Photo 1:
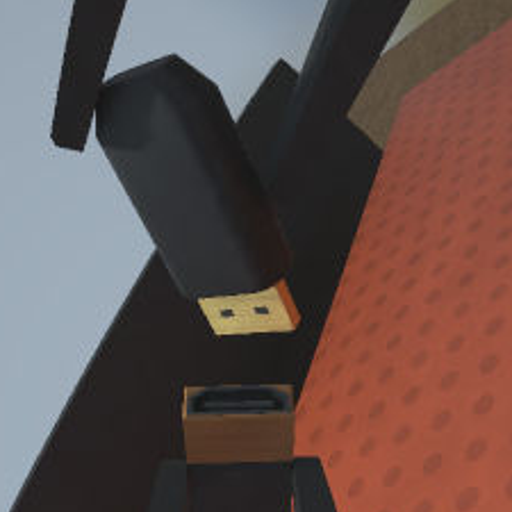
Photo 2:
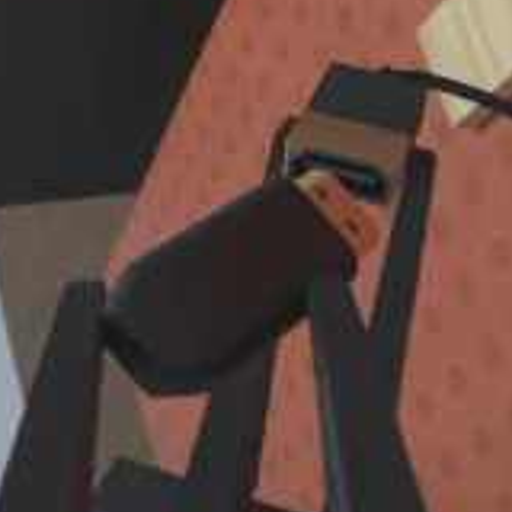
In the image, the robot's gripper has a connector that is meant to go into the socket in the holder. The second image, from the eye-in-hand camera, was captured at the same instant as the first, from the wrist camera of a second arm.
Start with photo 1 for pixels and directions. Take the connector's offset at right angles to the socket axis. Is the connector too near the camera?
No

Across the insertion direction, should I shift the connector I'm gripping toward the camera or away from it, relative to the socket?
I should shift it toward the camera.

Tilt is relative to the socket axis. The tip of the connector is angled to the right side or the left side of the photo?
It is angled to the right side.

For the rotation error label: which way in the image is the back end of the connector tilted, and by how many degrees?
Left, 22°

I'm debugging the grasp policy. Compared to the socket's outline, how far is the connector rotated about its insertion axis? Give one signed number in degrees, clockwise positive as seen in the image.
26°

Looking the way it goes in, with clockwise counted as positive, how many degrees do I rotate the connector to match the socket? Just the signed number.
-26
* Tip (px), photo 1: [260, 324]
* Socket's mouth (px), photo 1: [238, 400]
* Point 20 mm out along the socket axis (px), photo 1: [235, 293]
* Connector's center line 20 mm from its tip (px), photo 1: [207, 215]
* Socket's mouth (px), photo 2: [339, 175]
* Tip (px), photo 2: [346, 206]
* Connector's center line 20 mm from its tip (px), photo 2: [257, 268]
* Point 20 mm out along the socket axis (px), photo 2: [304, 249]
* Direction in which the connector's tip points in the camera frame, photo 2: [0.64, -0.43, 0.64]
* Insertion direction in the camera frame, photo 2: [0.32, -0.57, 0.76]
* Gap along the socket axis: 12.3 mm
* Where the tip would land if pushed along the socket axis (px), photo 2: [365, 163]
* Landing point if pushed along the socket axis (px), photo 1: [260, 386]
